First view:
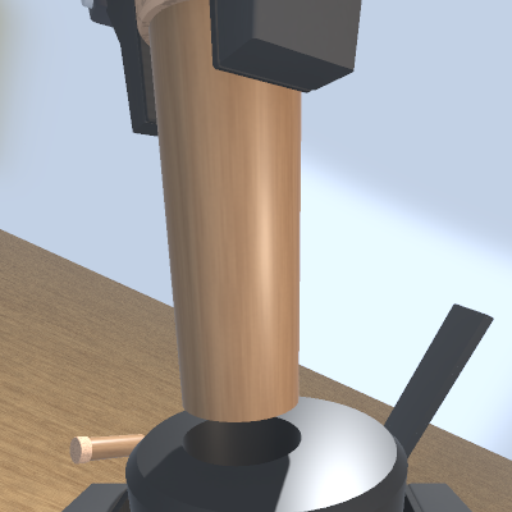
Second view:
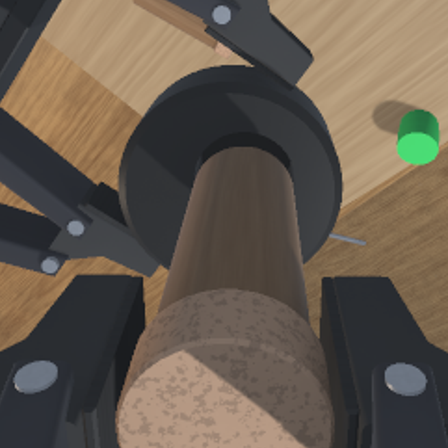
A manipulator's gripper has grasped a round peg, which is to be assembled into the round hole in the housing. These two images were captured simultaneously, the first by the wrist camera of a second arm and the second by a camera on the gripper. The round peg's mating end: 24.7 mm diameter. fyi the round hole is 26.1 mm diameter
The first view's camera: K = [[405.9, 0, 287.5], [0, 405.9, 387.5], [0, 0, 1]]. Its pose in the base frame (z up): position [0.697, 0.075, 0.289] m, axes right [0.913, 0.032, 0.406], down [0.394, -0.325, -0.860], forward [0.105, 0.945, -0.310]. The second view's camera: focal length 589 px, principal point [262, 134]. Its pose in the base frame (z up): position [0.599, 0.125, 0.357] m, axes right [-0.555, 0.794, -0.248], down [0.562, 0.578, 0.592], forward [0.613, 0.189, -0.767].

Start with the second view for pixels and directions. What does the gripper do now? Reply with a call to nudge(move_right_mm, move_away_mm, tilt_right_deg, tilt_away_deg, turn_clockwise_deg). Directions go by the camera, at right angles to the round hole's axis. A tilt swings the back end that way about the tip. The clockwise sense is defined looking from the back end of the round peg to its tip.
nudge(0.0, 0.0, 0, 0, 0)

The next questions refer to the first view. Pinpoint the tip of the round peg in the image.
[241, 399]

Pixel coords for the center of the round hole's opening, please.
[242, 436]

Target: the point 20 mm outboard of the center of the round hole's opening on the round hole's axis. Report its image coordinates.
[239, 348]

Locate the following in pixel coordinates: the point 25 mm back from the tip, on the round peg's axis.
[236, 278]

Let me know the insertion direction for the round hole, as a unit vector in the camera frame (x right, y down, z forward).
[0.00, 0.95, 0.33]

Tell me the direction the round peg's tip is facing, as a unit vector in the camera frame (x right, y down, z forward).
[0.00, 0.95, 0.33]

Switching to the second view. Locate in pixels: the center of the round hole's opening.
[244, 179]

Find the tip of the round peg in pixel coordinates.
[243, 193]

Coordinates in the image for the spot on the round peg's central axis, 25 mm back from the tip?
[239, 243]

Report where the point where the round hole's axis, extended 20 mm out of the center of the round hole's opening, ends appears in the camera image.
[241, 213]

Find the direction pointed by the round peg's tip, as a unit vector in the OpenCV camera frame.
[0.00, -0.31, 0.95]

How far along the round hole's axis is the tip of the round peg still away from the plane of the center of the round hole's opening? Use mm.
8.9 mm

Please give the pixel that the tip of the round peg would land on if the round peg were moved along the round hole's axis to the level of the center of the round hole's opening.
[244, 179]

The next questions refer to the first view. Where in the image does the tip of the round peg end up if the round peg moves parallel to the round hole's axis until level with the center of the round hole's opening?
[242, 436]
